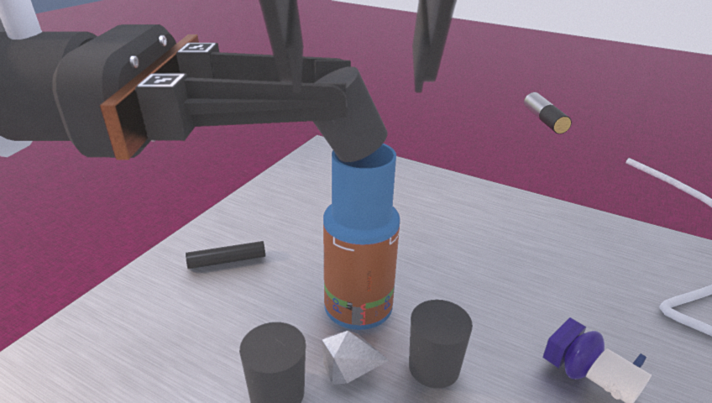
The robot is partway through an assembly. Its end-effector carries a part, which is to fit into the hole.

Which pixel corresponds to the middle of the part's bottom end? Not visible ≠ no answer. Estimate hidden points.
(362, 143)
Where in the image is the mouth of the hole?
(364, 154)
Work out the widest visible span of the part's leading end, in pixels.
55 px
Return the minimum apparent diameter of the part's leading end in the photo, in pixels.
25 px
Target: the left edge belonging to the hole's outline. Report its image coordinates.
(334, 153)
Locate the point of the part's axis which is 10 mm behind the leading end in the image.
(353, 128)
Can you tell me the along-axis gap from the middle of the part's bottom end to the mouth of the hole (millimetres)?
7 mm
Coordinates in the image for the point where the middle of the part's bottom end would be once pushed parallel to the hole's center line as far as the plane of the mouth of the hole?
(362, 156)
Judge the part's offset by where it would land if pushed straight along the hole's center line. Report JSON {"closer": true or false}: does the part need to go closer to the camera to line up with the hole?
{"closer": false}
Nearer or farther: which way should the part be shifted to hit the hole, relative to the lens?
Farther
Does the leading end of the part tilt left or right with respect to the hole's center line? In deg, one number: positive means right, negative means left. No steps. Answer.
29
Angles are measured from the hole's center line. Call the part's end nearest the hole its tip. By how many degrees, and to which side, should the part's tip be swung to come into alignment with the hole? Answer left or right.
29 degrees, left
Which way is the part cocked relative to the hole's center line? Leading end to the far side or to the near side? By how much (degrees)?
Far side, 5 degrees
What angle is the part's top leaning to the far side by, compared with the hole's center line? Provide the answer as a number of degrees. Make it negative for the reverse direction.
-5
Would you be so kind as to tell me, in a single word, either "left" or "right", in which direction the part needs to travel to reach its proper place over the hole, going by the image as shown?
right
